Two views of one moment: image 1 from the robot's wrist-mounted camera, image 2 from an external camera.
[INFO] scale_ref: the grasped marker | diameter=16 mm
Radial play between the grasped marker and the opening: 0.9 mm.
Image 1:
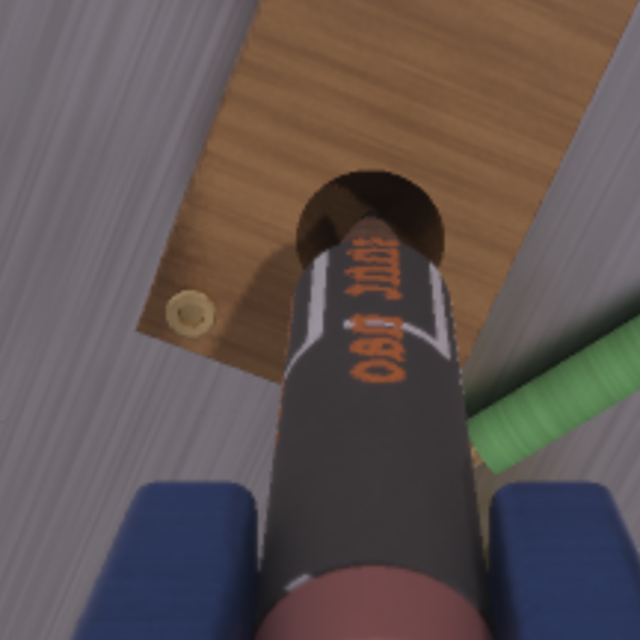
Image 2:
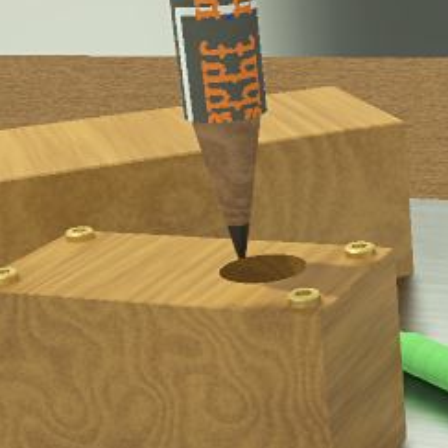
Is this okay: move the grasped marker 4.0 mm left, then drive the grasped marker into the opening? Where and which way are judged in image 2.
No. That move goes the wrong way. Shift the grasped marker 4.0 mm right. Then push it straight in.
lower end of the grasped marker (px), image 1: [370, 216]
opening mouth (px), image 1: [370, 241]
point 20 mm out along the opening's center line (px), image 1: [370, 305]
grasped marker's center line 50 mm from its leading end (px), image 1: [371, 405]
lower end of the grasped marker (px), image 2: [241, 257]
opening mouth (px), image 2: [263, 268]
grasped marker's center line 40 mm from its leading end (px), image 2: [219, 58]
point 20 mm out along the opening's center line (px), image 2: [253, 172]
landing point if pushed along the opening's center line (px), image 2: [243, 269]
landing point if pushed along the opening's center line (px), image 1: [370, 209]
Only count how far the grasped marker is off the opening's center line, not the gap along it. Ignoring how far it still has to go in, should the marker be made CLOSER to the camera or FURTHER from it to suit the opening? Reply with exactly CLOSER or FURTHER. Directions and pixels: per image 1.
FURTHER
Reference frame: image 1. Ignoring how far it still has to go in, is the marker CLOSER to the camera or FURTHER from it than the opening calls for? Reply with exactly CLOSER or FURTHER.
CLOSER
